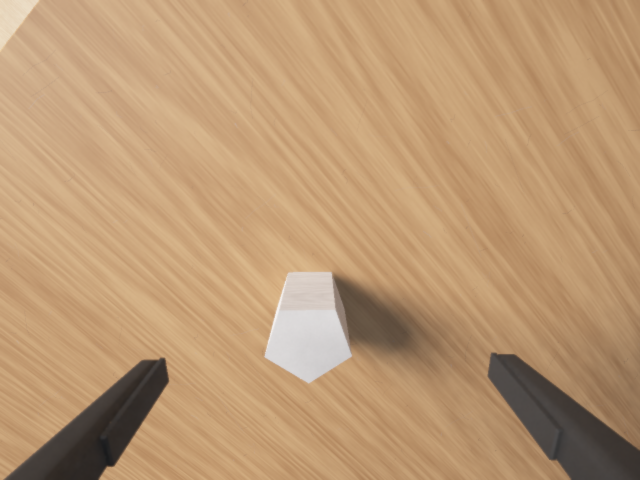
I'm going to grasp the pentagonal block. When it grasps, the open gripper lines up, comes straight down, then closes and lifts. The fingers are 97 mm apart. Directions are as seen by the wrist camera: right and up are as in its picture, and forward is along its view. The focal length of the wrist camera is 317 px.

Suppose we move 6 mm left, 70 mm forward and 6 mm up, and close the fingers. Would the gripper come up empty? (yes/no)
no

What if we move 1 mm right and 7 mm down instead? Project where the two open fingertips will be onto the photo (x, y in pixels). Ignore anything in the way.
(170, 391) and (491, 386)

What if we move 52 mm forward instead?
(221, 323) and (429, 320)
